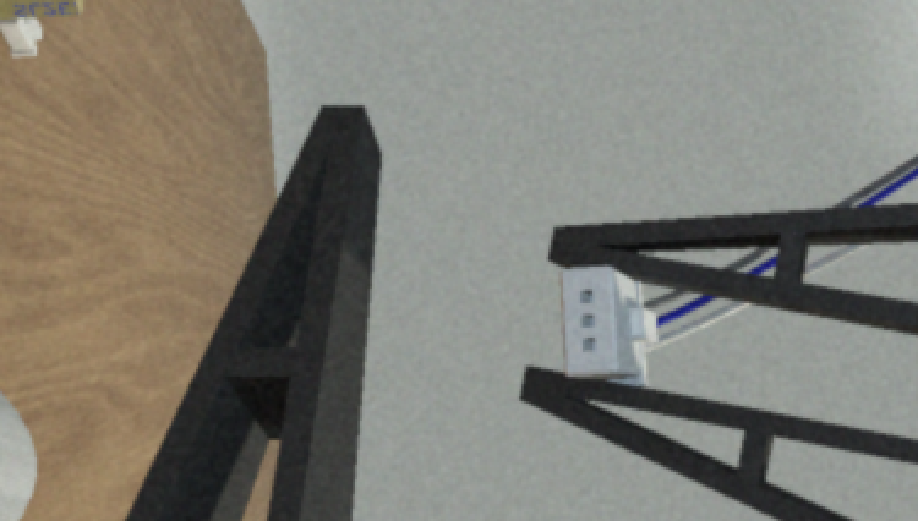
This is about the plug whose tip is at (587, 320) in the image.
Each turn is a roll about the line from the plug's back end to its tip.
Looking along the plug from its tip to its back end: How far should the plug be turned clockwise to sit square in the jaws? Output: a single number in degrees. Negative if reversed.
14

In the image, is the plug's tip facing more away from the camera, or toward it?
toward

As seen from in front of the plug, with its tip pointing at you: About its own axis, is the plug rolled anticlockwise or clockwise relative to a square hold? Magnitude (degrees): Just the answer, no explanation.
anticlockwise, 14°

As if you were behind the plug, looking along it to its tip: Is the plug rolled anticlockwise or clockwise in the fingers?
clockwise
